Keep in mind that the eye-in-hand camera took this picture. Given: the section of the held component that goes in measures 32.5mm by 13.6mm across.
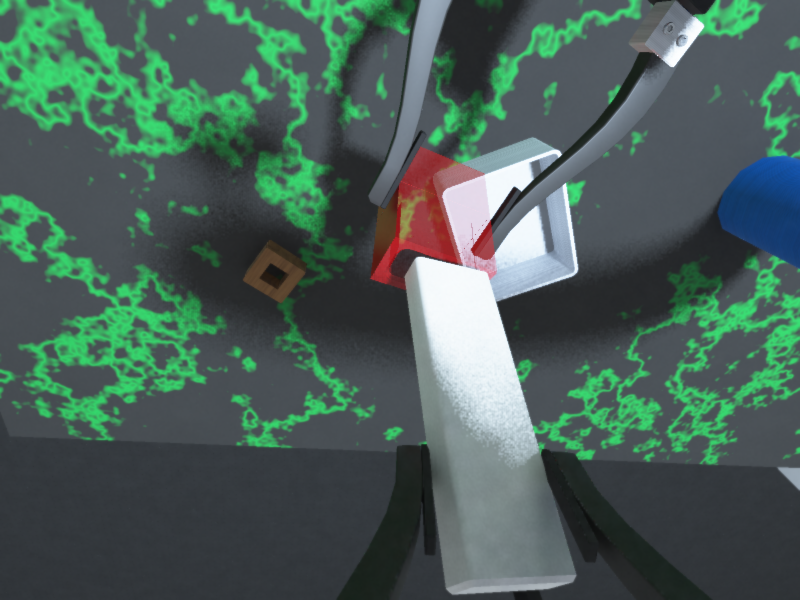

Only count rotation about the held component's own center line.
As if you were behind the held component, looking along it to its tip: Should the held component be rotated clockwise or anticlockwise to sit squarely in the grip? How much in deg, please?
anticlockwise, 21°
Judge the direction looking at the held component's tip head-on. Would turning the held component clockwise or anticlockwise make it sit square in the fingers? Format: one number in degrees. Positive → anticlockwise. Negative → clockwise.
-21
